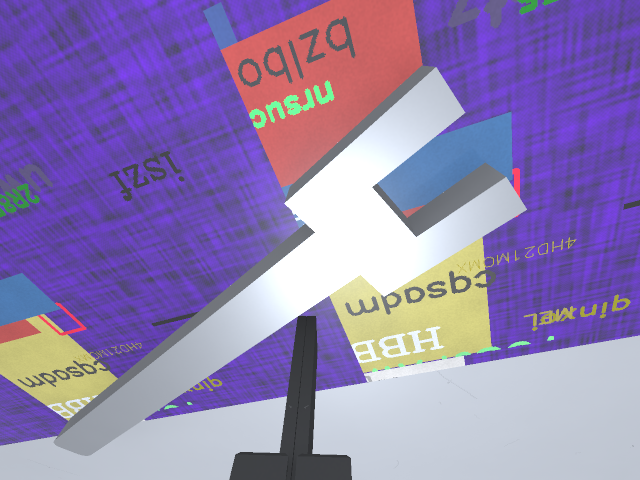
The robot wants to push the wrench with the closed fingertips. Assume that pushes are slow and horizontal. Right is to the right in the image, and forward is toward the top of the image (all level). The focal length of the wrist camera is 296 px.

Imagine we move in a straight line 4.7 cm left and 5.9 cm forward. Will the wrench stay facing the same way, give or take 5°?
No.

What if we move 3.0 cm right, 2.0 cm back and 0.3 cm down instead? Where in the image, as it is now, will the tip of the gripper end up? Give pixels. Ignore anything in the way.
[375, 360]

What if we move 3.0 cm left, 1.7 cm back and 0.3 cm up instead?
[240, 363]
